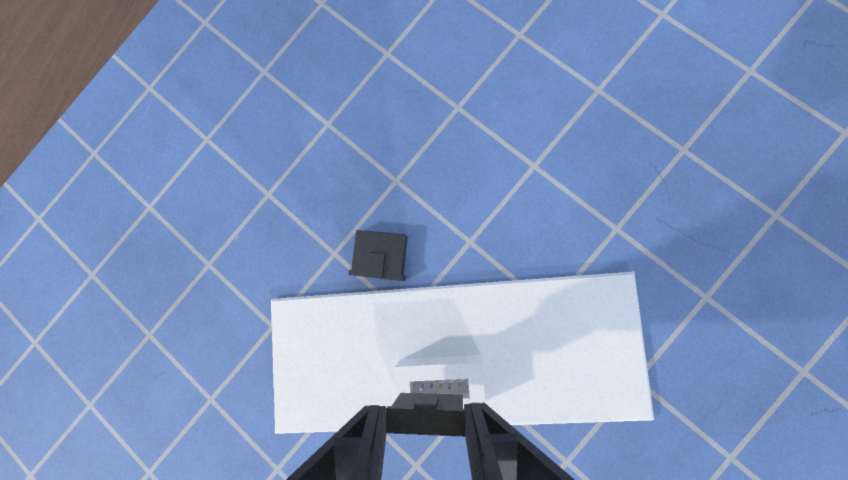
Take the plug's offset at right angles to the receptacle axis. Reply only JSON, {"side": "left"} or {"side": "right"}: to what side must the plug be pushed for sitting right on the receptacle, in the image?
{"side": "right"}

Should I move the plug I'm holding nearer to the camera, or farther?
I should move it nearer.

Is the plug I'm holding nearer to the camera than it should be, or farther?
It's farther than it should be.

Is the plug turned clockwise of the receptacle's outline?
Yes.

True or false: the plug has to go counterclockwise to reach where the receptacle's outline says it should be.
True.

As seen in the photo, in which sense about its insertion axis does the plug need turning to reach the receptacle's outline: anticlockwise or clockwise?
anticlockwise
